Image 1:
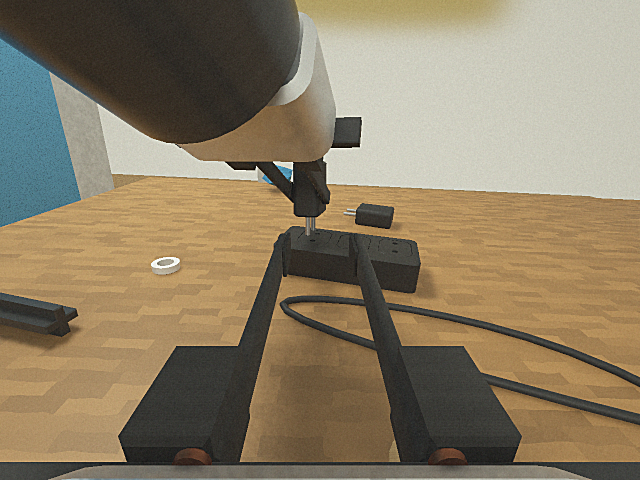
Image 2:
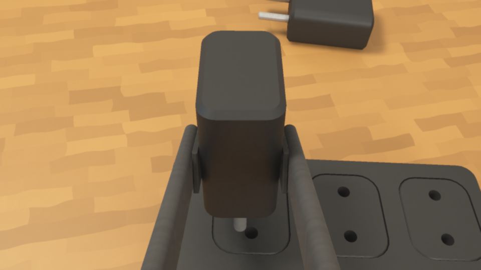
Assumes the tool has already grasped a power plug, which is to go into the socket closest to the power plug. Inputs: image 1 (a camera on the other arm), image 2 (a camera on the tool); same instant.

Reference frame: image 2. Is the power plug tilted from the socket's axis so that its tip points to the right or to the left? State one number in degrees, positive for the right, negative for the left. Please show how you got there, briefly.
Tip at [240, 204]
50 mm back along its center line: [240, 104]
If it were straight, that would be at [251, 116]
The difference has a component of 13.0 px to the left
At about 3.47 px/mm, that's 13.0 / 3.47 = 3.7 mm
Its back end leans asin(3.7 / 50) = 4° that way, so its tip points to the right
Answer: 4
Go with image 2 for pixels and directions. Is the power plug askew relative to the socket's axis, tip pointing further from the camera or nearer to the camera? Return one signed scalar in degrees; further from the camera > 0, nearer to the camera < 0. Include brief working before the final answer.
If it were straight, the power plug would be seen about 30° from end-on
It's seen about 35° from end-on
Its back end leans 35 - 30 = 5° further from the camera, so its tip points nearer to the camera
Answer: -5
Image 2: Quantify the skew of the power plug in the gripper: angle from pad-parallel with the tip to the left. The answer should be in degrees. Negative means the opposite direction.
0
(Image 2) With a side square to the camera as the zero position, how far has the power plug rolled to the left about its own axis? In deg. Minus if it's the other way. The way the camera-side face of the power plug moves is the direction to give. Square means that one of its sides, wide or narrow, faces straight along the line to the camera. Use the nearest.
0
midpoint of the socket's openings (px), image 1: [315, 237]
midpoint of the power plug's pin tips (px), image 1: [310, 232]
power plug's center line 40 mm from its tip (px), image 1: [310, 189]
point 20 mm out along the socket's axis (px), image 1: [316, 216]
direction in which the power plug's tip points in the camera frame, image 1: [-0.01, 0.96, 0.27]
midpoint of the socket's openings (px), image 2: [251, 209]
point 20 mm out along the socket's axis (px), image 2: [256, 180]
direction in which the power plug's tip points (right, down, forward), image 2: [0.00, 0.69, 0.72]
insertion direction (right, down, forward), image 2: [-0.07, 0.62, 0.78]
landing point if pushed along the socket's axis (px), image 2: [239, 210]
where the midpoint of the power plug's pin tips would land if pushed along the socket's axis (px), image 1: [310, 236]
